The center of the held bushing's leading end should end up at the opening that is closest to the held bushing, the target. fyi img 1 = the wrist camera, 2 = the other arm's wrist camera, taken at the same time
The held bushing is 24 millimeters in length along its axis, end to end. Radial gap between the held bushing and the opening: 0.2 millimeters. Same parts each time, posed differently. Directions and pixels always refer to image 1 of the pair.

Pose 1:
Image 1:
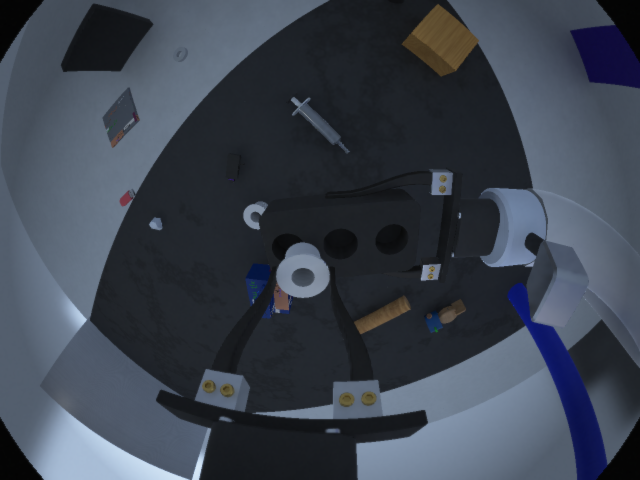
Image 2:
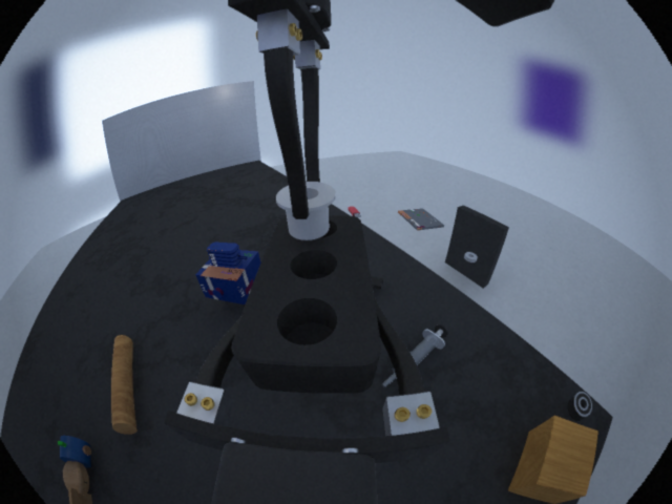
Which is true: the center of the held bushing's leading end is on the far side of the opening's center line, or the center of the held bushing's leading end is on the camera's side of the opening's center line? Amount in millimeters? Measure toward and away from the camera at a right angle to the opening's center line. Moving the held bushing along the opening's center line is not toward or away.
0.9 mm to the far side
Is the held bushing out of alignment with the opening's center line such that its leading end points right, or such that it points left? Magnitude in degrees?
5° left
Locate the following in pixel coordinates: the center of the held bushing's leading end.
(302, 258)
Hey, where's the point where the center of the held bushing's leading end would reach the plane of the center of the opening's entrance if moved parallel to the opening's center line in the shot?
(303, 253)

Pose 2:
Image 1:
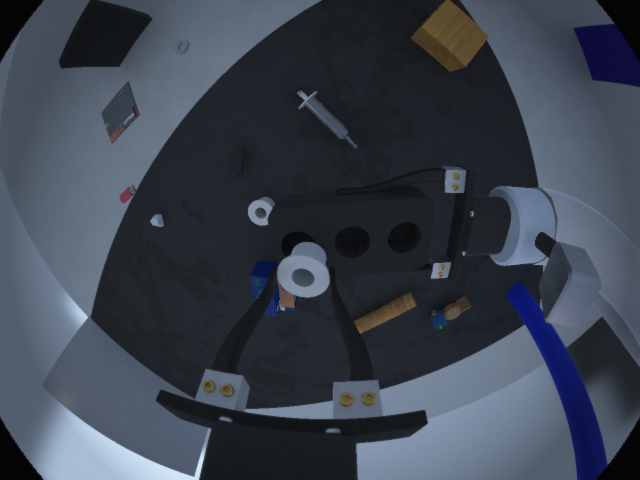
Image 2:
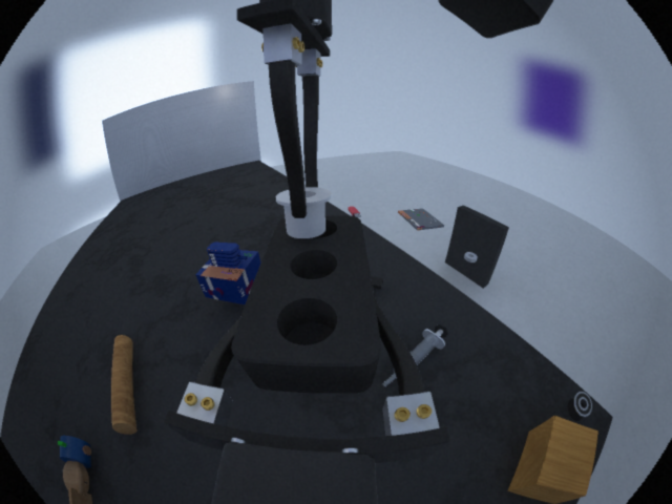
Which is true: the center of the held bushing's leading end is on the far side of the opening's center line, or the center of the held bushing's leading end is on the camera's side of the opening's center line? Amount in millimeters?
5.2 mm to the far side
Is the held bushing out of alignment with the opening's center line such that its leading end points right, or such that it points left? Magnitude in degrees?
5° right
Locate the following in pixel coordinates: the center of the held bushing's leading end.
(308, 257)
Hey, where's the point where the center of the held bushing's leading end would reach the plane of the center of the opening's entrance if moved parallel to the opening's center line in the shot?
(309, 255)

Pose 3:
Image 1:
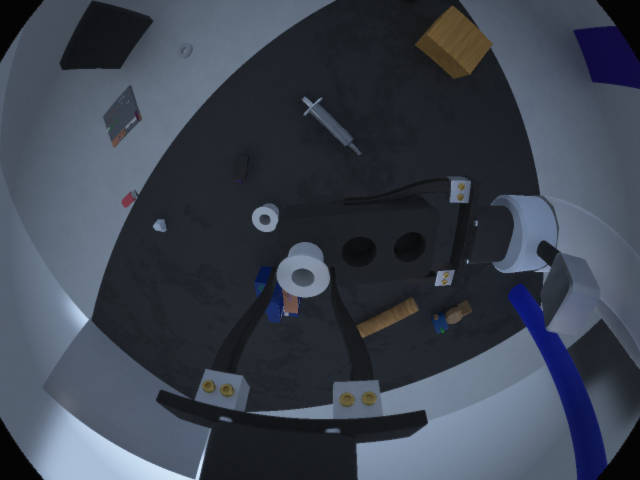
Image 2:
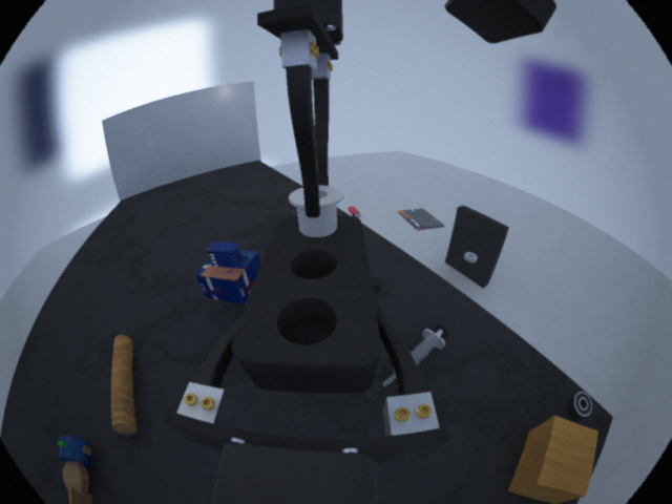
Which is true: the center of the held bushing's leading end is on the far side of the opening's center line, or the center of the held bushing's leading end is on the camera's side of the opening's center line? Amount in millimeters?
0.0 mm
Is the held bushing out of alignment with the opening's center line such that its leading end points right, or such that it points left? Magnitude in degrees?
0°
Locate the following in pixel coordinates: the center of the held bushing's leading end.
(305, 257)
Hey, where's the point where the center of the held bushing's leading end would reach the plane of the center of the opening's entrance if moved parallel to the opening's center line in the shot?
(305, 256)
